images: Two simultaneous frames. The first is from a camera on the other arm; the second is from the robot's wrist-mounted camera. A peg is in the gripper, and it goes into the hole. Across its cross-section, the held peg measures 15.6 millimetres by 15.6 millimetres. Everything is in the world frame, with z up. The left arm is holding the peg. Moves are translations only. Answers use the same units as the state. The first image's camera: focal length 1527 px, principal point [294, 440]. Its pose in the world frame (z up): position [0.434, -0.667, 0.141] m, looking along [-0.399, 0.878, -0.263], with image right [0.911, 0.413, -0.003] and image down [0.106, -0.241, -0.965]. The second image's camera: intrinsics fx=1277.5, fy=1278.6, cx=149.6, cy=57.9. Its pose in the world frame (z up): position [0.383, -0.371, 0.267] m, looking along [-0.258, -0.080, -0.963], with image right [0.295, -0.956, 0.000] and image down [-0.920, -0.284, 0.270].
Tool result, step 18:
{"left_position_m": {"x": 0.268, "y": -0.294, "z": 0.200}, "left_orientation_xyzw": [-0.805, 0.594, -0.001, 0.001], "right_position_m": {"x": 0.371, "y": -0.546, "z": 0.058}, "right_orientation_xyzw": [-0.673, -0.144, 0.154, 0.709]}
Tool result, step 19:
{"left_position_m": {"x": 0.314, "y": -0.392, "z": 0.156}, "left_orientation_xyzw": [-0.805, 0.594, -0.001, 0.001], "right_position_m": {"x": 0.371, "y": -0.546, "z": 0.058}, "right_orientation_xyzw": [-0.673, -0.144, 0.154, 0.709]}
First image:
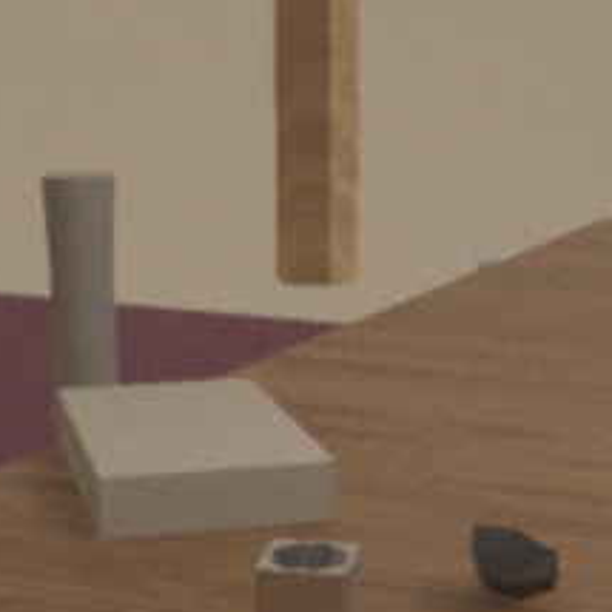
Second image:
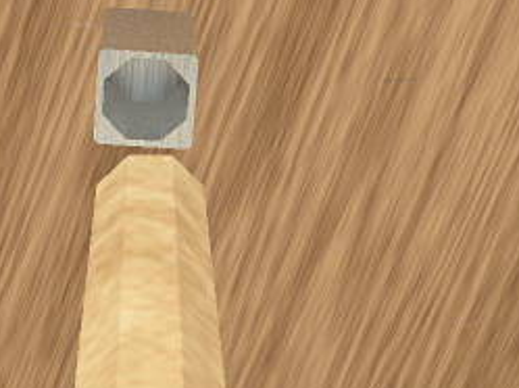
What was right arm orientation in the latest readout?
[-0.673, -0.144, 0.154, 0.709]

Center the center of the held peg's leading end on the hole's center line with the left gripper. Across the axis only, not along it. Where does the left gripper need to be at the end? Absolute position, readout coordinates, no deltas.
{"x": 0.312, "y": -0.392, "z": 0.156}

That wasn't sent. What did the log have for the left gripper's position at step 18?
{"x": 0.268, "y": -0.294, "z": 0.200}

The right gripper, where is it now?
{"x": 0.371, "y": -0.546, "z": 0.058}

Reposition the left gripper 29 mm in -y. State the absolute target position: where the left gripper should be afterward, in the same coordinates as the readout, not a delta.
{"x": 0.314, "y": -0.421, "z": 0.156}
